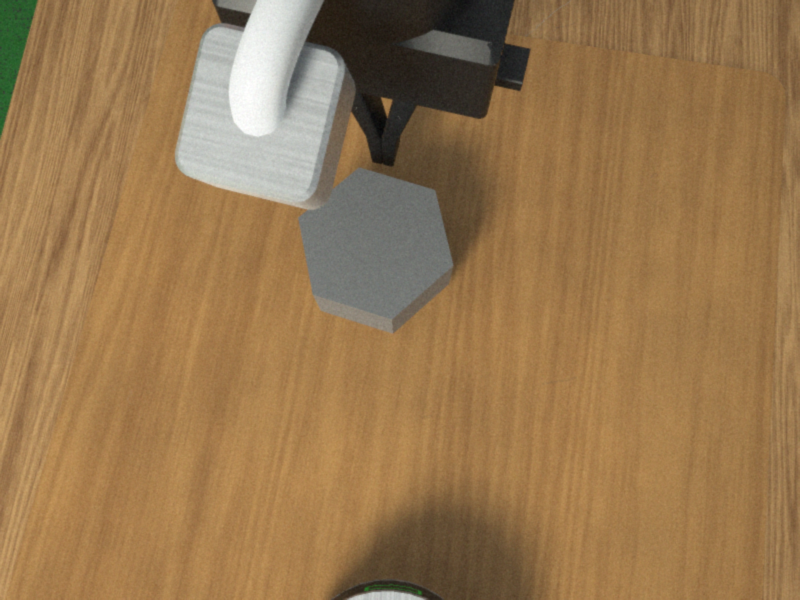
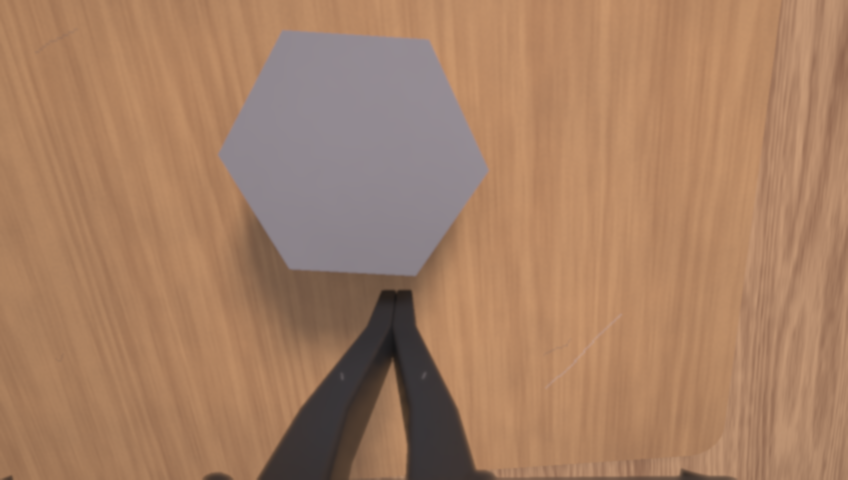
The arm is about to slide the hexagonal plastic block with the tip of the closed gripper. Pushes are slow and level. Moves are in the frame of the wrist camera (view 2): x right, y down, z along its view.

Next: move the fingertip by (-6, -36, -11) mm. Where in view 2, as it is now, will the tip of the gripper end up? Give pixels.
(377, 204)

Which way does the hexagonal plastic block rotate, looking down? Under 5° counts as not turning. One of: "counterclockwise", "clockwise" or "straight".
straight
